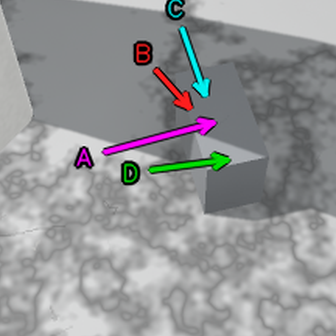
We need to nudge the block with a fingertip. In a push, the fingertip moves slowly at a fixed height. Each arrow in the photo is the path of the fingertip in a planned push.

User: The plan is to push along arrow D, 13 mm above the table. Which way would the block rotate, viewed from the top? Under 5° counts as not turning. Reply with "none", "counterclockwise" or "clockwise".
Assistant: counterclockwise
